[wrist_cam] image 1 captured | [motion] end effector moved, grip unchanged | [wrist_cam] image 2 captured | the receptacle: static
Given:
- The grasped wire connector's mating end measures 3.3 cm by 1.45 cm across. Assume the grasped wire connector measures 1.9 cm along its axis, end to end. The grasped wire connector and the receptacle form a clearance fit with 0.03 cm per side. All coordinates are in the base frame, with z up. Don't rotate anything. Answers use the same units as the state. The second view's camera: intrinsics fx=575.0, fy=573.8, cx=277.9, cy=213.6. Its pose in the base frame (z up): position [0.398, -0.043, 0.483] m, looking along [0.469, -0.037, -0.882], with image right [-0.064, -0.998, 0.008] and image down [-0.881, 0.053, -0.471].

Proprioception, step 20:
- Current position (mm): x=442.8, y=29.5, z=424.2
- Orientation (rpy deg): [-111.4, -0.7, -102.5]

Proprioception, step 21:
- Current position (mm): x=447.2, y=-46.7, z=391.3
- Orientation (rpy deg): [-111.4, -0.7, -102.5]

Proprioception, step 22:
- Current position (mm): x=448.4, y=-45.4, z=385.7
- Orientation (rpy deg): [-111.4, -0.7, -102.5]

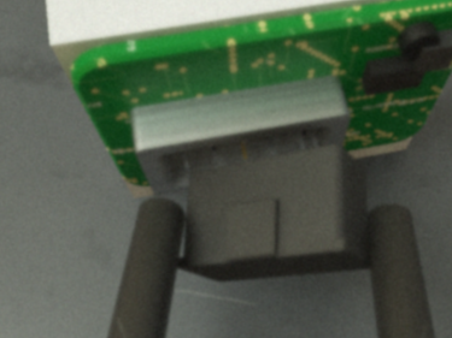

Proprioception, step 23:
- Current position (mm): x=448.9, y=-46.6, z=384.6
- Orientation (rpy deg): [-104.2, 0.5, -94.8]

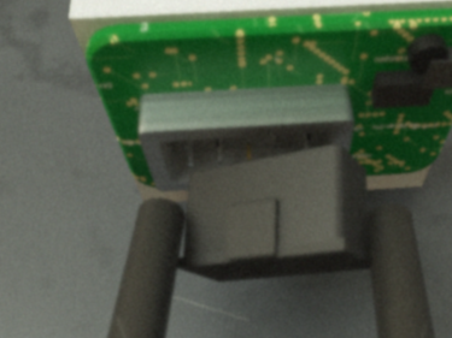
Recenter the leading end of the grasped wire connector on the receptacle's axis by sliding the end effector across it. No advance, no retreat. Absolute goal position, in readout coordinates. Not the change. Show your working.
Now at x=448.9, y=-46.6, z=384.6
Move by x=-0.1, y=5.2, z=-0.1
x: 448.9 - 0.1 = 448.8
y: -46.6 + 5.2 = -41.4
z: 384.6 - 0.1 = 384.5
Final answer: x=448.8, y=-41.4, z=384.5
